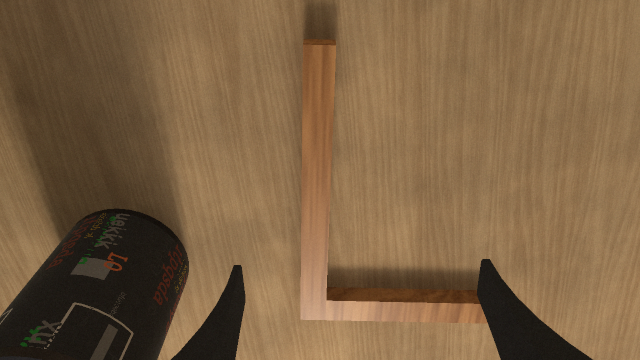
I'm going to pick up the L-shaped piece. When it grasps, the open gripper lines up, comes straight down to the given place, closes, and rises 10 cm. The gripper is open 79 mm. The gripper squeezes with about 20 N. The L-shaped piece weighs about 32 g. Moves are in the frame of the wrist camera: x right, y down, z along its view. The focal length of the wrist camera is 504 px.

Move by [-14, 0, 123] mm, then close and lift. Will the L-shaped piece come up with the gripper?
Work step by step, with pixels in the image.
Open fingertips: [252, 238] and [388, 234]
Their height above the table: 3 mm
Way in: clear.
The fingers overlap it by 9 mm from their tips.
Width at the pads: 15 mm
Once gripped, the pads press on it head-on.
Weight: about 32 g
Center of mass: [353, 240], 22 mm horizontally from the middle of where it's gripped
The pads can hold that.
Answer: Yes

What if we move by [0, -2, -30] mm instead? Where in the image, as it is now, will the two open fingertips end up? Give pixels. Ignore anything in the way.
[227, 295] and [513, 288]

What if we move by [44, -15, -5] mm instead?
[376, 239] and [620, 233]

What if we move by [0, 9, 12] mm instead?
[248, 300] and [468, 295]

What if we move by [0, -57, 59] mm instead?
[263, 128] and [437, 123]

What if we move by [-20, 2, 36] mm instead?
[209, 269] and [402, 264]

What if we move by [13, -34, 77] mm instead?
[293, 180] and [455, 176]

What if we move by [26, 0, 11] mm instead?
[321, 275] and [543, 270]
